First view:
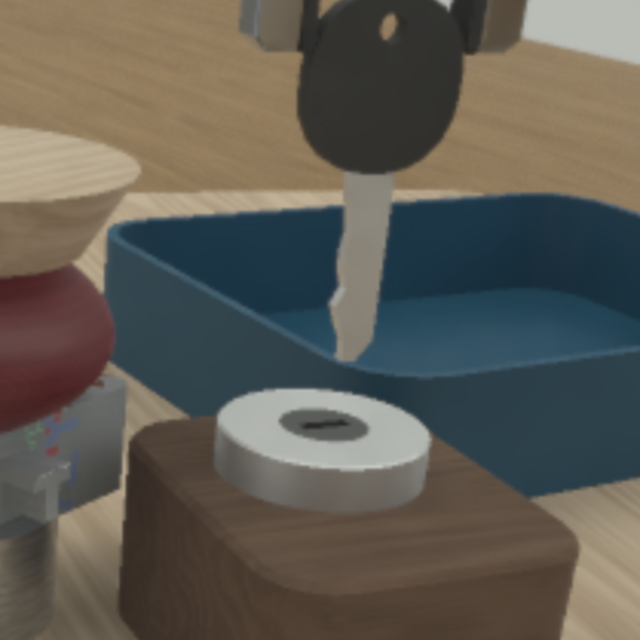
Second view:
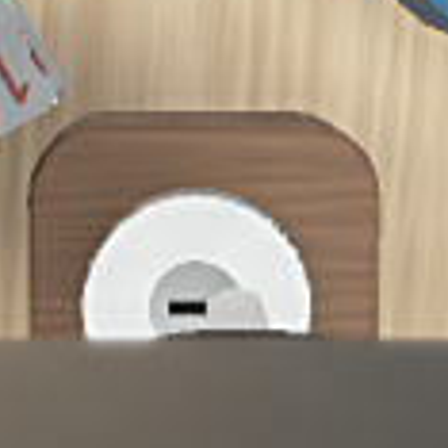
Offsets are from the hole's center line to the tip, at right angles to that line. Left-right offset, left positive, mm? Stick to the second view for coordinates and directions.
-4 mm
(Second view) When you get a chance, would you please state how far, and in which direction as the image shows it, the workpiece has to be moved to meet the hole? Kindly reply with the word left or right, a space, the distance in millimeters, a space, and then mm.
left 4 mm
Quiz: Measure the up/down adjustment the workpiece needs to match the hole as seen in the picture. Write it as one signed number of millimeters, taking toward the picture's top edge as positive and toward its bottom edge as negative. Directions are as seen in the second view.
-3 mm
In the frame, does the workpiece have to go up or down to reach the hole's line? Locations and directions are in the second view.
It has to go down in the frame.
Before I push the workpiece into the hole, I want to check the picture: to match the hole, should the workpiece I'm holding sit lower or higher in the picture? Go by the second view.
lower
